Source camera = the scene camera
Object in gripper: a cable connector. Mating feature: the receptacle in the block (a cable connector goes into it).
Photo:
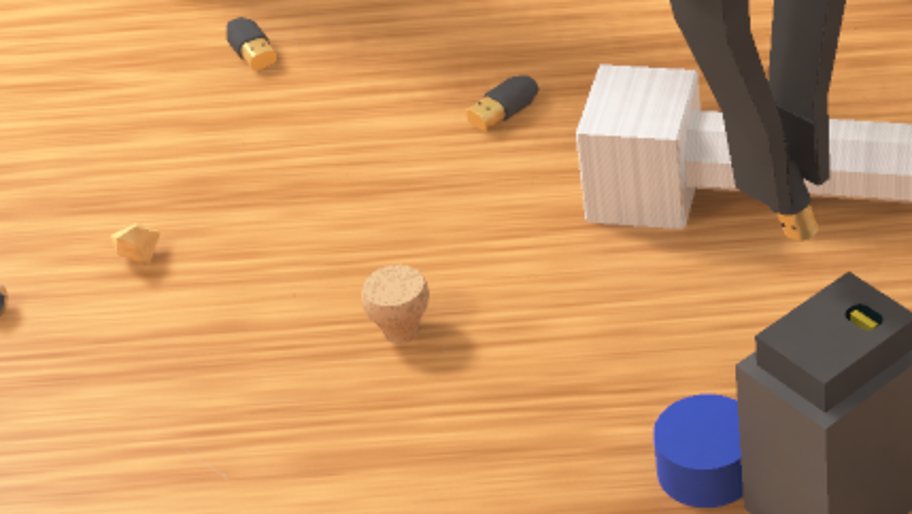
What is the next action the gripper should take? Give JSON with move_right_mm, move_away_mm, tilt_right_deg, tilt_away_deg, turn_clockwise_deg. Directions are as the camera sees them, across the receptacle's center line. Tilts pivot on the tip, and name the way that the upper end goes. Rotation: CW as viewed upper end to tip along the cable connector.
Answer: {"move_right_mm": 18.0, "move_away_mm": -27.8, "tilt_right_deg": 18, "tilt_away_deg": -9, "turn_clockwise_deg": 1}
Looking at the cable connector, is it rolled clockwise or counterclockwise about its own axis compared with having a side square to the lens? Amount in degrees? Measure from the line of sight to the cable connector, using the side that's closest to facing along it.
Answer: Counterclockwise, 33°
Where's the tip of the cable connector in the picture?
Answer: [802, 232]
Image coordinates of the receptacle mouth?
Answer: [863, 317]
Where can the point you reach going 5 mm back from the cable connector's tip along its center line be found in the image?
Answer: [797, 218]
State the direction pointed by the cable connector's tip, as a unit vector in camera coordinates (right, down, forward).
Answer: [0.35, 0.84, 0.40]
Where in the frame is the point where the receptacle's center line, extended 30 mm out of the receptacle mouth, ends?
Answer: [862, 241]
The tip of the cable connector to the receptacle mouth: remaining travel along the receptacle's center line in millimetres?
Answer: 10 mm
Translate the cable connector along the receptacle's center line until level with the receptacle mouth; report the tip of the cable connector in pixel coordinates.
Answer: [803, 257]
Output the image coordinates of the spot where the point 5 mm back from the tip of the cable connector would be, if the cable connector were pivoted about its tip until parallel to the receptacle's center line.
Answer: [801, 219]
